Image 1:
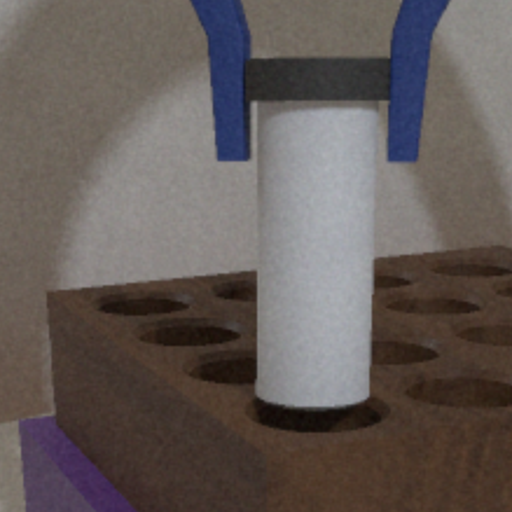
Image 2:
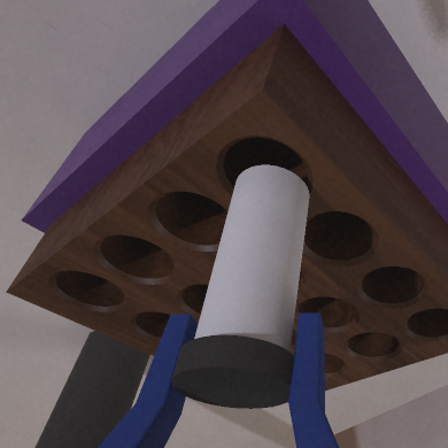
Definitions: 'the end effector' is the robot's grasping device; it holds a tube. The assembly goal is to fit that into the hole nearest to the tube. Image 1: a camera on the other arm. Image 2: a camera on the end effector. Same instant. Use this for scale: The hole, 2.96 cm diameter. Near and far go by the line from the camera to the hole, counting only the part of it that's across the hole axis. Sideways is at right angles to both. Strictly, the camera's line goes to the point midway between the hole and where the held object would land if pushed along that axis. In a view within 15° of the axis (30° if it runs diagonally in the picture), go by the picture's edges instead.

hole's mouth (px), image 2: [265, 177]
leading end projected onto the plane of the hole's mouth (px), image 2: [273, 189]
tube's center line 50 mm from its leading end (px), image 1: [316, 176]
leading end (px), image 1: [312, 397]
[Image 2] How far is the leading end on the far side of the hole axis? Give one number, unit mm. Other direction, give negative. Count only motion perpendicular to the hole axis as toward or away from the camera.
4.5
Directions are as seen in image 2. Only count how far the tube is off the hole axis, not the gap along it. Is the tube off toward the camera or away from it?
away
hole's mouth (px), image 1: [317, 409]
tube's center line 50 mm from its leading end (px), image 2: [250, 310]
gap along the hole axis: 1.0 mm
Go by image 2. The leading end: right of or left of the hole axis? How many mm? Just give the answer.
right, 3.8 mm
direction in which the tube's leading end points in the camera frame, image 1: [0.01, 0.95, 0.32]
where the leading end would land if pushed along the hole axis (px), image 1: [312, 401]
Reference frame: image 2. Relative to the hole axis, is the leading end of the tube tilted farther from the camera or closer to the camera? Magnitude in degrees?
closer, 4°
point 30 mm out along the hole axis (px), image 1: [318, 279]
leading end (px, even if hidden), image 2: [273, 191]
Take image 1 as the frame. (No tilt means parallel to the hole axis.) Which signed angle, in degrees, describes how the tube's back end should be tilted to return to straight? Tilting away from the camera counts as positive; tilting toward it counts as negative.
-4°
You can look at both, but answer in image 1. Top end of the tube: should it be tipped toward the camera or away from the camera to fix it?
toward
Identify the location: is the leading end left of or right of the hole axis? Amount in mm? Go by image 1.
left, 1.1 mm
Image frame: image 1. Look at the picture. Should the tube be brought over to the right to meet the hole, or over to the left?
right
